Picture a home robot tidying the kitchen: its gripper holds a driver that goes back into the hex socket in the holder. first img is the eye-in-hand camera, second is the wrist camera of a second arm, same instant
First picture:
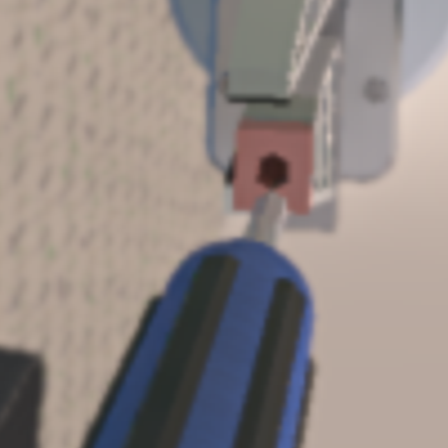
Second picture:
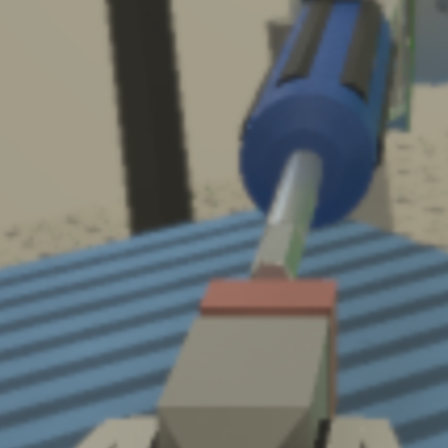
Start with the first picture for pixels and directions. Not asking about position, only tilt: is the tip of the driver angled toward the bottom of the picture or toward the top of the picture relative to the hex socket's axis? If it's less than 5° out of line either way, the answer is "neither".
neither

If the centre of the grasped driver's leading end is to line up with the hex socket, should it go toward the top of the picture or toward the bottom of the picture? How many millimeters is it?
Up, 1.5 mm

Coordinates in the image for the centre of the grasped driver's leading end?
[271, 207]

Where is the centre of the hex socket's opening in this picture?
[272, 171]

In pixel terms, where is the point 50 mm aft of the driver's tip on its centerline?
[219, 371]

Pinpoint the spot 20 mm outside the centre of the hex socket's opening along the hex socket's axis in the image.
[259, 216]

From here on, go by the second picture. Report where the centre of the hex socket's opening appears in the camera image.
[274, 338]

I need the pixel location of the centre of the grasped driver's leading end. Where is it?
[271, 281]

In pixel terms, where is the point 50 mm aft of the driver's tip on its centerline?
[316, 127]

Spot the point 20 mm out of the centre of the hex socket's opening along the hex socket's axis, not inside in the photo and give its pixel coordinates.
[301, 248]

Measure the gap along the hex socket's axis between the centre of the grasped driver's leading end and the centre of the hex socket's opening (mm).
10.2 mm

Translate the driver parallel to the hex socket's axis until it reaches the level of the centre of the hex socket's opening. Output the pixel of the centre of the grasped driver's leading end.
[255, 330]

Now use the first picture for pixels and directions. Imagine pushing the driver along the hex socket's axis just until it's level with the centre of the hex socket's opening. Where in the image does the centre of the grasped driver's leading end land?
[277, 184]
